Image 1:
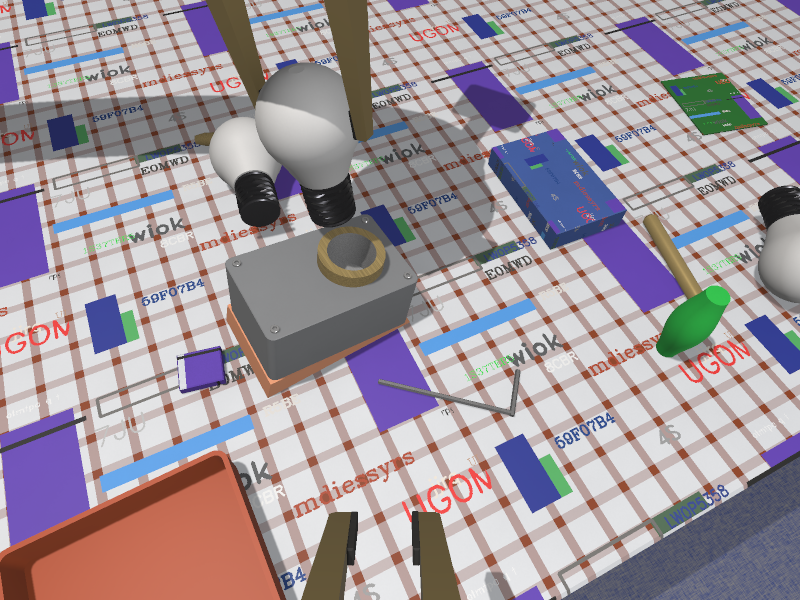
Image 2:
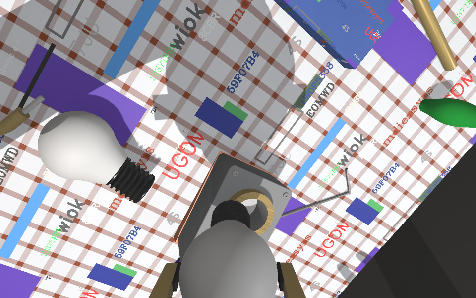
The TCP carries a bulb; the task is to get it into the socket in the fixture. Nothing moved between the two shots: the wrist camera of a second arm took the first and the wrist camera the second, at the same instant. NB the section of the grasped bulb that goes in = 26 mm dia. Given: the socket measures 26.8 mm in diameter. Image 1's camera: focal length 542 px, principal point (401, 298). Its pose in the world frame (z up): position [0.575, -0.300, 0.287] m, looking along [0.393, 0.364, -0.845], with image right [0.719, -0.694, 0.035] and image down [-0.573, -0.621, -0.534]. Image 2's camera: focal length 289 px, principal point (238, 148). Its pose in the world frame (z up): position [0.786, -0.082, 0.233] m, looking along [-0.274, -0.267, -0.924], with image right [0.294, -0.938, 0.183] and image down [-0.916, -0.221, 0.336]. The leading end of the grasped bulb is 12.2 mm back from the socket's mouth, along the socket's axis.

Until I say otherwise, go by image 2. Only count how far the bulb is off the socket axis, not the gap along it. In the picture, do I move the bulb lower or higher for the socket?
Move it lower in the picture.
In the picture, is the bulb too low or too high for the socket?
It's too high in the picture.
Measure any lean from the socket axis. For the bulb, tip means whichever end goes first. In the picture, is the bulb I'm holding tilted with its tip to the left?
No
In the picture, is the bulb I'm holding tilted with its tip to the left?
No
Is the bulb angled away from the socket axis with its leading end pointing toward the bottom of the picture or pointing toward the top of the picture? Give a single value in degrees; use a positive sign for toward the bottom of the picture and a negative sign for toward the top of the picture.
-5
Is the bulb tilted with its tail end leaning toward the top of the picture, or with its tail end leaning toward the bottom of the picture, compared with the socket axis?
down
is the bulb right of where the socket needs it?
no
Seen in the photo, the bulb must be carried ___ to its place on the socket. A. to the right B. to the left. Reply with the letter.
A
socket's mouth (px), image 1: (351, 251)
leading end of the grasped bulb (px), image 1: (333, 212)
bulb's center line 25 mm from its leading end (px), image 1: (323, 174)
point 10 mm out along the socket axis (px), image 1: (353, 238)
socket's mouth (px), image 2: (250, 215)
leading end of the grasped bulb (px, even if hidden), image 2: (230, 216)
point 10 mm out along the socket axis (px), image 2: (255, 221)
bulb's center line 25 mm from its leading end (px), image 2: (230, 237)
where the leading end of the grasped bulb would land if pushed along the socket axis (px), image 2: (227, 209)
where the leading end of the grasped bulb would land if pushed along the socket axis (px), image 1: (331, 228)
